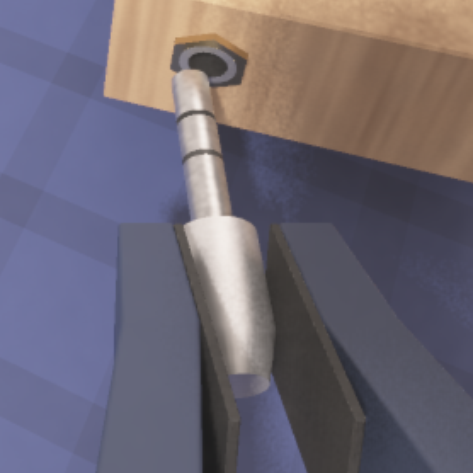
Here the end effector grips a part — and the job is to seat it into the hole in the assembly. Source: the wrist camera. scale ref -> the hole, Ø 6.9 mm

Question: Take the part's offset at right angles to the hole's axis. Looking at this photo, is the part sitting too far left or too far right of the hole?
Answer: It's sitting too far left.

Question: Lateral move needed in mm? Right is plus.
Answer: 2.7 mm

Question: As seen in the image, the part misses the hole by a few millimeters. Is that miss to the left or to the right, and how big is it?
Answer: To the left, 2.7 mm

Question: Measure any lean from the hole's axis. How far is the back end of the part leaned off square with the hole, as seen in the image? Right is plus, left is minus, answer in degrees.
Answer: 16°

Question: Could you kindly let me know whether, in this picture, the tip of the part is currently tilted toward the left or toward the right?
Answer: The tip is tilted toward the left.

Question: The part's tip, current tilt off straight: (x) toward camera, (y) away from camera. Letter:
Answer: y
